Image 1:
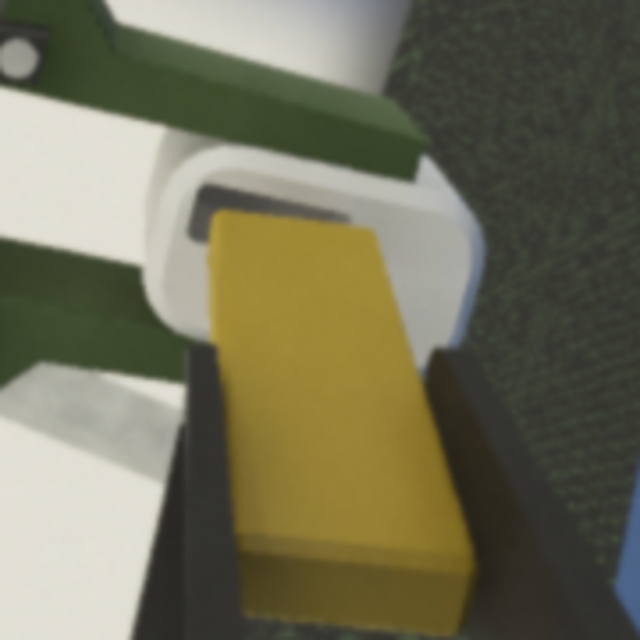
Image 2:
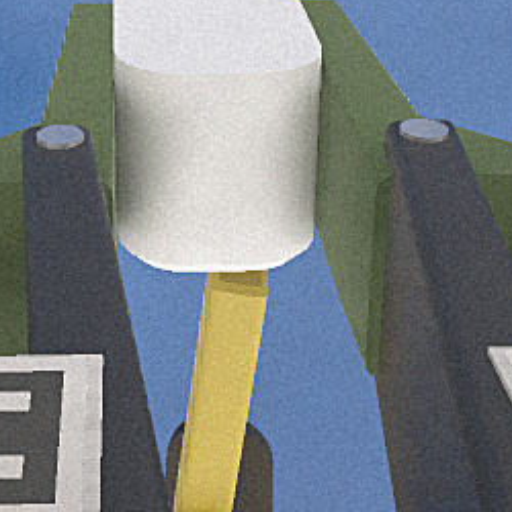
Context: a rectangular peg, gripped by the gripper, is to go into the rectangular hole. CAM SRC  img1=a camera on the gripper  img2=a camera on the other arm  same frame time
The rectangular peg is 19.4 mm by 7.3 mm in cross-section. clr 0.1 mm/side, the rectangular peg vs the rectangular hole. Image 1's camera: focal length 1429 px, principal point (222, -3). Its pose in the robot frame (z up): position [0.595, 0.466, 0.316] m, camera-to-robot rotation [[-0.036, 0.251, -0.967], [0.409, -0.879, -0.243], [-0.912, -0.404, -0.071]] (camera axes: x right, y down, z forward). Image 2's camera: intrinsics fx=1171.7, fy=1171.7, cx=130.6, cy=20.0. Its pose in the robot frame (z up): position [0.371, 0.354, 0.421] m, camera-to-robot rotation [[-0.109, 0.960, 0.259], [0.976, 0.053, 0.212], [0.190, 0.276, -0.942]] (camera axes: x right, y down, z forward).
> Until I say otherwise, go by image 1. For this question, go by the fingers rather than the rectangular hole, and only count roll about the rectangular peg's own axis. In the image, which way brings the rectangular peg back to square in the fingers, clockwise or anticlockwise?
anticlockwise
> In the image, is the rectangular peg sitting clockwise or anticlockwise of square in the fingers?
clockwise
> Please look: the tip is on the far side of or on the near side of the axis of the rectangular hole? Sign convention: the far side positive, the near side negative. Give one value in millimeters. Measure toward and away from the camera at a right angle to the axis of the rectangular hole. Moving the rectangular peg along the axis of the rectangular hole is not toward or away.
+1
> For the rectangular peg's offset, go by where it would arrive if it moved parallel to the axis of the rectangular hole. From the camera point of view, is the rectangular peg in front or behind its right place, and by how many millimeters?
Behind, 1 mm
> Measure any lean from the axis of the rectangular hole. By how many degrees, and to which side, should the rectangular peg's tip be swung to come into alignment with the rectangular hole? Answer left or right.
4 degrees, left
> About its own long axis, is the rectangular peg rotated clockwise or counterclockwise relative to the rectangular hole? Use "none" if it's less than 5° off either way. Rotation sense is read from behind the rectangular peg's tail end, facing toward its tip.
counterclockwise
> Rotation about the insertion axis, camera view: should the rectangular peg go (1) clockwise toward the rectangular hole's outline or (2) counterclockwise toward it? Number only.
1
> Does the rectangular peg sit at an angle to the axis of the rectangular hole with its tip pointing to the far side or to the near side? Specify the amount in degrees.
6° to the near side
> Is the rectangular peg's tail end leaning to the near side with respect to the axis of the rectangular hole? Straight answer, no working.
no
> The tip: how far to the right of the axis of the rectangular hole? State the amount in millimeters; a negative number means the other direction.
+2
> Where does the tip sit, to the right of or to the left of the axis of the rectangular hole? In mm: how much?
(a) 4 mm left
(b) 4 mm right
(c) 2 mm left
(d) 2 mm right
d
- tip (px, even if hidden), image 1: (291, 243)
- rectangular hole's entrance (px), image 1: (270, 227)
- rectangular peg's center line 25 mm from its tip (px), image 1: (309, 350)
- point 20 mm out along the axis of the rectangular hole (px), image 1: (288, 285)
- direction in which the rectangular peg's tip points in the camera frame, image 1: [-0.03, -0.26, 0.96]
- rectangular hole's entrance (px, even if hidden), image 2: (242, 224)
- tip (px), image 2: (240, 250)
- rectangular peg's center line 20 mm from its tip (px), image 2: (221, 376)
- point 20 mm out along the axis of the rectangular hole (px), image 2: (239, 354)
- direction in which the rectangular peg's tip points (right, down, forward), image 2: [0.11, -0.94, -0.32]
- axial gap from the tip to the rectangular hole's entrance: 5 mm
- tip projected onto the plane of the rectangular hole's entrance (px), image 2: (241, 217)
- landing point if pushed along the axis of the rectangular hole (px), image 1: (286, 230)
